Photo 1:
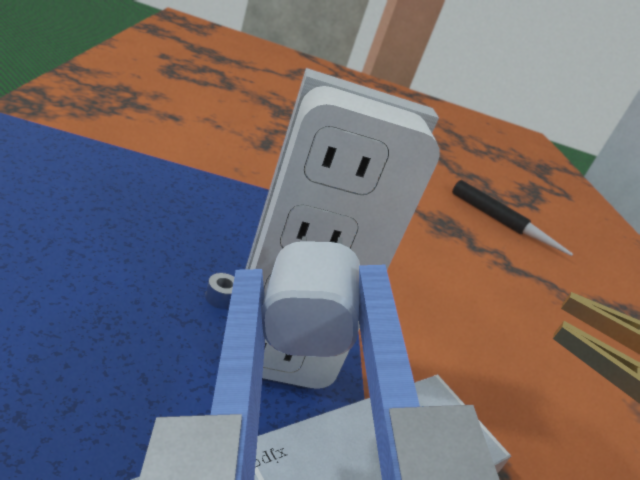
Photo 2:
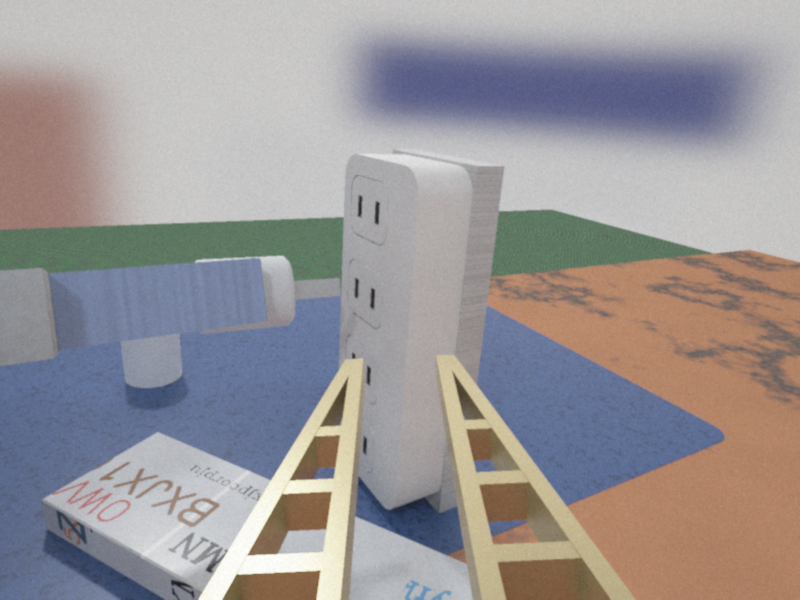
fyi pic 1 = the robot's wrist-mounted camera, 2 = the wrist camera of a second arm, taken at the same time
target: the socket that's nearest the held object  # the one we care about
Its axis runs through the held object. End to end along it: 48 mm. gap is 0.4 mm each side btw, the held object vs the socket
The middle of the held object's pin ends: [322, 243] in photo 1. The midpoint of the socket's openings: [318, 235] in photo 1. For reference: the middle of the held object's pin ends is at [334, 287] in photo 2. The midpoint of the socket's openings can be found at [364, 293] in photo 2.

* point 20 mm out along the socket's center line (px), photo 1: [320, 264]
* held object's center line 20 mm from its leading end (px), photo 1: [317, 274]
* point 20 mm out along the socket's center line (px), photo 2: [314, 299]
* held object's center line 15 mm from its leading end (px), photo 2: [293, 290]
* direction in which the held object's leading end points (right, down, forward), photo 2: [0.91, -0.08, 0.41]
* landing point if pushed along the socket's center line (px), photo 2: [364, 283]
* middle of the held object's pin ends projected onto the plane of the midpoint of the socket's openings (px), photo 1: [321, 226]

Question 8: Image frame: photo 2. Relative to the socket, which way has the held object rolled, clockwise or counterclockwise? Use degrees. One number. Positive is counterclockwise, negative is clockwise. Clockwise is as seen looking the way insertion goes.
19

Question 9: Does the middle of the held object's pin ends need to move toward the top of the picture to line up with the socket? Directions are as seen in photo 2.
no

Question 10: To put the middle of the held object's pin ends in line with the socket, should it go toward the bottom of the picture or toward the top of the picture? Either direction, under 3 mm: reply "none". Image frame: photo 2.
down

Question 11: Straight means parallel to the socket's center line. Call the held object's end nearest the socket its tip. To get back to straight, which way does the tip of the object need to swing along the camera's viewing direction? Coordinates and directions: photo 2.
Away from the camera

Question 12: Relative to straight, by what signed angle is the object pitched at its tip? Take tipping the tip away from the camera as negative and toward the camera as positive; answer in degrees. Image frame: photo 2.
+7°

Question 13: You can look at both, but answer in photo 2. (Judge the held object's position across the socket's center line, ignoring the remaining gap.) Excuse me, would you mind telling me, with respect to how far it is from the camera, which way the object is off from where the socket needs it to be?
Too near the camera

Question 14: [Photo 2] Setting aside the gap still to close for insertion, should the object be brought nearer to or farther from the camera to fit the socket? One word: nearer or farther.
farther
